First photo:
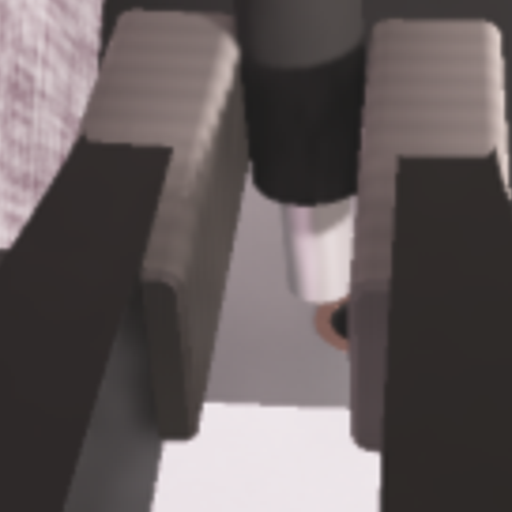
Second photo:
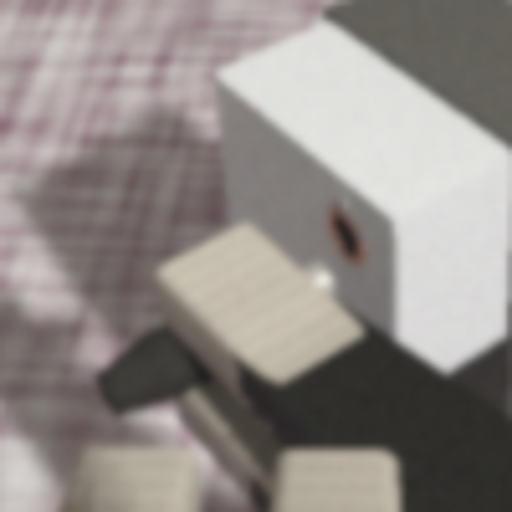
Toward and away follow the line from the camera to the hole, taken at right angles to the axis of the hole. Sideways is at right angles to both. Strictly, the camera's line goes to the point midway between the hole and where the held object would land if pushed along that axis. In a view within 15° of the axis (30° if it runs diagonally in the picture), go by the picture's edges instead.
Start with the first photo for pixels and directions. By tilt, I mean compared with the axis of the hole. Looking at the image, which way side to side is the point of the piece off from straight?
Right
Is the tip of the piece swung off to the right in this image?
Yes.
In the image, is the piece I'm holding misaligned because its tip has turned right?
Yes
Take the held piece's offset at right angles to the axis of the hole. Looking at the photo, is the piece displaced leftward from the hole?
Yes
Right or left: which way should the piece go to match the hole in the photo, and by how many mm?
Right, 3.6 mm
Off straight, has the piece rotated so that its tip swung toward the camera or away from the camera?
Toward the camera
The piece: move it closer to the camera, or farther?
Farther
